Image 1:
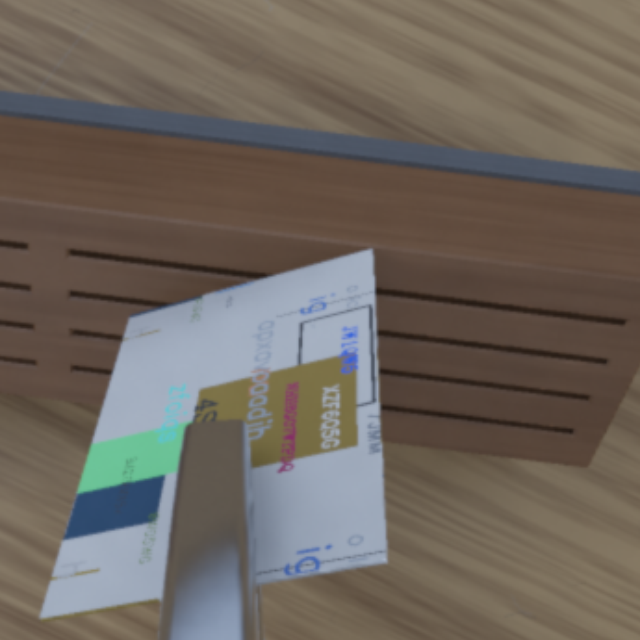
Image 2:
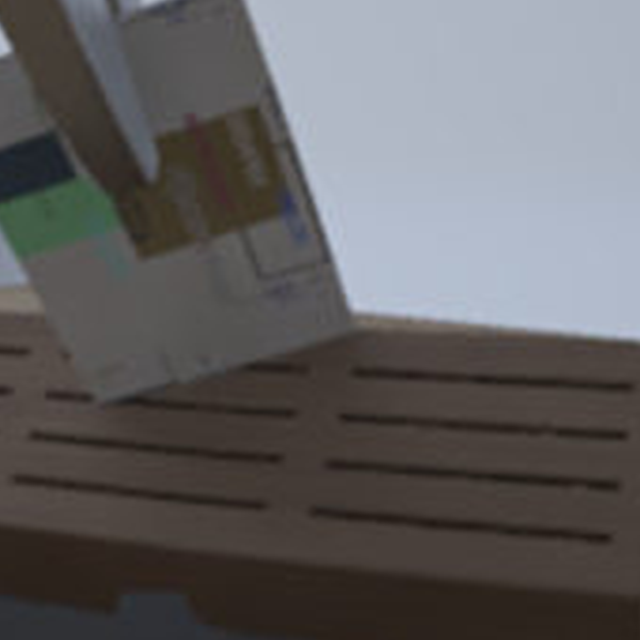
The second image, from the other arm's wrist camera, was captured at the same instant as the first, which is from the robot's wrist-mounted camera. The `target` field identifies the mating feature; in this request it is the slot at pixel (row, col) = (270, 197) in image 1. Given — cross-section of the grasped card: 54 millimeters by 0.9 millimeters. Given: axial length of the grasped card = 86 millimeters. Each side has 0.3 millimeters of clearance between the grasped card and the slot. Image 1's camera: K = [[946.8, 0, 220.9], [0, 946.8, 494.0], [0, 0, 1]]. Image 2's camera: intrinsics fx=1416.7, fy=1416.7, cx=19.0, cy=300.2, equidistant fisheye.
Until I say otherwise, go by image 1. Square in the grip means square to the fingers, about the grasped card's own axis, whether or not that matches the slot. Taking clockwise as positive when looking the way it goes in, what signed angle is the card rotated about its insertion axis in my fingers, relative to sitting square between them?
-15°
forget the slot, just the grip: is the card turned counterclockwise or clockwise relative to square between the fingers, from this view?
counterclockwise
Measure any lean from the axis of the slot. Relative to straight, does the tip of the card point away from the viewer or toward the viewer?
away
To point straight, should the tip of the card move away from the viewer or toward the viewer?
toward
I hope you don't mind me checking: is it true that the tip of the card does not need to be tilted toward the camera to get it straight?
No
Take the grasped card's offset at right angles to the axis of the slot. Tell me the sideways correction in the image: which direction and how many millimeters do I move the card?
Left, 10.8 mm
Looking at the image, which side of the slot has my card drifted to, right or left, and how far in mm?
Right, 10.8 mm
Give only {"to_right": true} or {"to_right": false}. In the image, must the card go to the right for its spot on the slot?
{"to_right": false}
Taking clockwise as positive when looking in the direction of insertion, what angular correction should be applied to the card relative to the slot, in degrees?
25°
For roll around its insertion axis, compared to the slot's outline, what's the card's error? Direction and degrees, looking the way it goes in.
Counterclockwise 25°
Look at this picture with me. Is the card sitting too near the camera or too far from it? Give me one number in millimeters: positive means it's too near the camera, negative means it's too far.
-1.0 mm
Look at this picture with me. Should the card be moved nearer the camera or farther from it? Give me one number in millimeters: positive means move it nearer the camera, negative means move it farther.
+1.0 mm
